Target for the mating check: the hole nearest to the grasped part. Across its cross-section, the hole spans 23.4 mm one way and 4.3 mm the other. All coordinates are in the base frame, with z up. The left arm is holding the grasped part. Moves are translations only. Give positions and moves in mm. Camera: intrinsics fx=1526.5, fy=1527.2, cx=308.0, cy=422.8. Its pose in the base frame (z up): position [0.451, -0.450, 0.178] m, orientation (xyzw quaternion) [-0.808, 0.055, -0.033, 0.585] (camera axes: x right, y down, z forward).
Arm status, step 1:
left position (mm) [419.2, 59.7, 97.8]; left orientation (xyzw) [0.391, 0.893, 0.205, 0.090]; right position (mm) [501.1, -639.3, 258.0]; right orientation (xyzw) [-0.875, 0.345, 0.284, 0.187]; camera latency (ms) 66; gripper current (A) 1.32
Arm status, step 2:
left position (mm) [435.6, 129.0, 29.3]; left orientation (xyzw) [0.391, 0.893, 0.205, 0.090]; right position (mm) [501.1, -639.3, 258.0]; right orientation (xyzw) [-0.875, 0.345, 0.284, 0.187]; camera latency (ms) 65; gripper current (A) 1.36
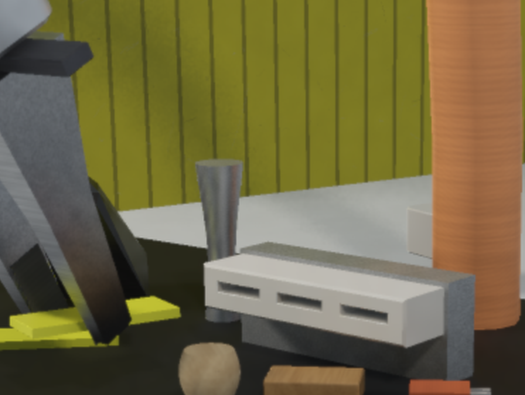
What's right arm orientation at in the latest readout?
[-0.875, 0.345, 0.284, 0.187]
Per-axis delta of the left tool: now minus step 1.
[16.4, 69.3, -68.5]
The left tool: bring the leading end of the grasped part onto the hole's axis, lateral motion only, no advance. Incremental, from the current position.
[0.0, 0.0, -1.3]
